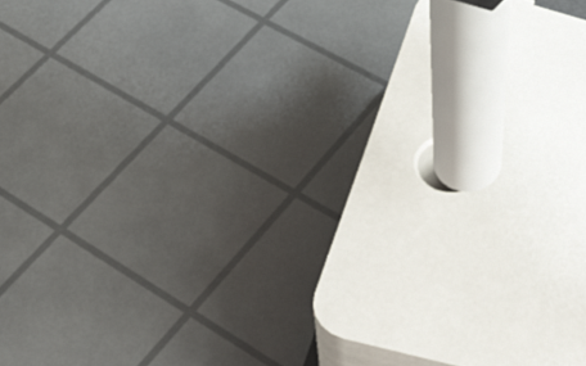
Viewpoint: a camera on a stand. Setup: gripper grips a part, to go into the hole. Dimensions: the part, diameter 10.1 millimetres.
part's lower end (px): (467, 161)
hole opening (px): (449, 163)
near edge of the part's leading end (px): (466, 191)
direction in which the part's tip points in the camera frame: [0.10, 0.50, 0.86]
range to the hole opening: 24.8 cm
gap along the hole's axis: 19.8 mm
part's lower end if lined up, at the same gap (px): (452, 87)
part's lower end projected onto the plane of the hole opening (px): (463, 235)
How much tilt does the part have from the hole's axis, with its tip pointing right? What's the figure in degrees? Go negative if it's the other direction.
+1
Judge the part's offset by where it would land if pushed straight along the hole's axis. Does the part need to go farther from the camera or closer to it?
Farther from the camera, by 14.3 mm.
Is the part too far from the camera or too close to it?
Too close to the camera, by 14.3 mm.
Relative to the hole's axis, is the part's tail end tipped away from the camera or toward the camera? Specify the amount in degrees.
toward, 8°
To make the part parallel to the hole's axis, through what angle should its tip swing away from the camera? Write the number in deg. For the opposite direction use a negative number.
-8
